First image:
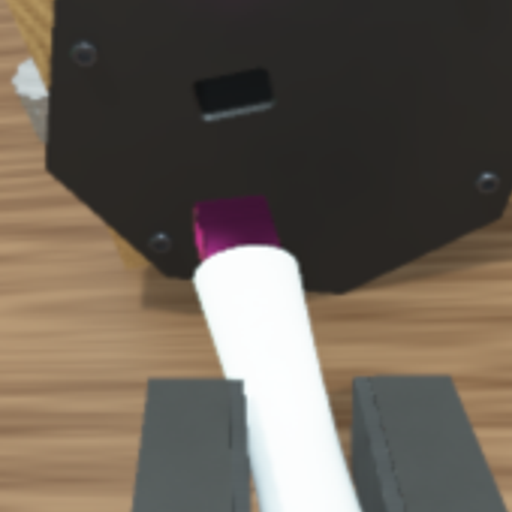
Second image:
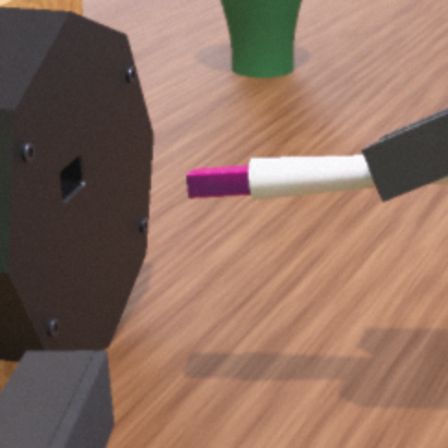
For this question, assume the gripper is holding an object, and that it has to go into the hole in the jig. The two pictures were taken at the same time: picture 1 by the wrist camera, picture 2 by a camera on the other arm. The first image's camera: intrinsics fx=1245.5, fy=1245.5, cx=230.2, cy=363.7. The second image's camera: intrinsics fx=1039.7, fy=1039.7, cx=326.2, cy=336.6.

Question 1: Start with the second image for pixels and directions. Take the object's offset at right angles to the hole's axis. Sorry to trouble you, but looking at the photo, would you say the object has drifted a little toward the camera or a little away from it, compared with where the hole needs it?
toward
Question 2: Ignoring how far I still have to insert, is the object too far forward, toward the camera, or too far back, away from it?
It's too far forward.
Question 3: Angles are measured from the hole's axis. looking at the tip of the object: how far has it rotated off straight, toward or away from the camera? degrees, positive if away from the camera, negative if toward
-7.1°
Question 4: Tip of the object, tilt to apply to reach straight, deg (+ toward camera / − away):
-7.1°
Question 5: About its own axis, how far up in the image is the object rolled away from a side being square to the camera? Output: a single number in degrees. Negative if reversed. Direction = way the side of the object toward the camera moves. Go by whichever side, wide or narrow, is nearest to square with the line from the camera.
-7.4
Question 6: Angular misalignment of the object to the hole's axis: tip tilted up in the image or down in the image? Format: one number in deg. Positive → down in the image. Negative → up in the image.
8.6
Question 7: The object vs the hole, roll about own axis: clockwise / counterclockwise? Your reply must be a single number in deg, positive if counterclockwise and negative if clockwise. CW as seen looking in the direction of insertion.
-13.6
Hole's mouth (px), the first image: [233, 94]
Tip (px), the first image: [229, 213]
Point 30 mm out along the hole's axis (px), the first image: [236, 223]
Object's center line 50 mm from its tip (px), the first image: [296, 462]
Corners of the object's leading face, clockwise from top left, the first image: [195, 201], [263, 194], [263, 224], [196, 231]
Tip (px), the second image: [190, 183]
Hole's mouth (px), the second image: [73, 178]
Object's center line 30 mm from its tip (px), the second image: [321, 175]
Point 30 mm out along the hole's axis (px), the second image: [194, 189]
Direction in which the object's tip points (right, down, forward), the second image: [-1.00, 0.05, 0.07]
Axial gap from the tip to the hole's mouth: 29.3 mm
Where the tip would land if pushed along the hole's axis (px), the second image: [71, 172]
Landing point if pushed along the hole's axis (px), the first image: [227, 87]
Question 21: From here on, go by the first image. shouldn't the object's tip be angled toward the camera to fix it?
yes
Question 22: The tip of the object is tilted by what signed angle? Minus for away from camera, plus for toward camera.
-7.3°
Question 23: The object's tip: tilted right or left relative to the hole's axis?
Left
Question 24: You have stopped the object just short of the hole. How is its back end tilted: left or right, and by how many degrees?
Right, 8.5°
